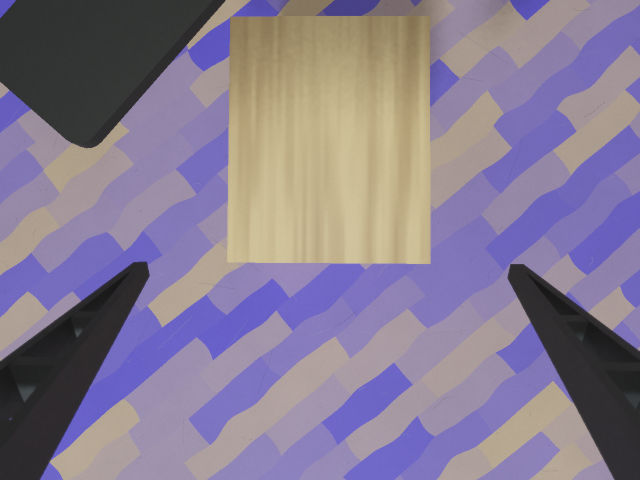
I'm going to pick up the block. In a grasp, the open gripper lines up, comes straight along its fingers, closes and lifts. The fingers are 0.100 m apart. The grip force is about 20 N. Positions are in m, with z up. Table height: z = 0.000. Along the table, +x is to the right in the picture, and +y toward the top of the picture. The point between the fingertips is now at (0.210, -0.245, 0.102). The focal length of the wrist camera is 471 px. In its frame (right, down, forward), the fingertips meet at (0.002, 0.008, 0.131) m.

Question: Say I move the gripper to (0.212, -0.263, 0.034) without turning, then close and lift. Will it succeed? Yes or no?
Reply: No

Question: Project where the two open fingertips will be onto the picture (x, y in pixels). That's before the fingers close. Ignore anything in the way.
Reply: (213, 305) and (451, 307)

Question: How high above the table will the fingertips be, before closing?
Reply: 0.034 m

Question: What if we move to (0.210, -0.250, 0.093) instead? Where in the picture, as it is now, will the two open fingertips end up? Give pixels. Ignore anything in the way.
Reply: (159, 286) and (497, 289)

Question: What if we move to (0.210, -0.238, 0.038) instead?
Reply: (206, 248) and (449, 249)

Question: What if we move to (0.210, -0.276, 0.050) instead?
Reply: (198, 345) and (457, 348)

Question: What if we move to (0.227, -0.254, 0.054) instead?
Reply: (239, 288) and (504, 289)

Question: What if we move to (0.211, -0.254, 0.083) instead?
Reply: (172, 296) and (488, 298)

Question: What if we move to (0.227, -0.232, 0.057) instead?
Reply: (238, 231) and (507, 233)
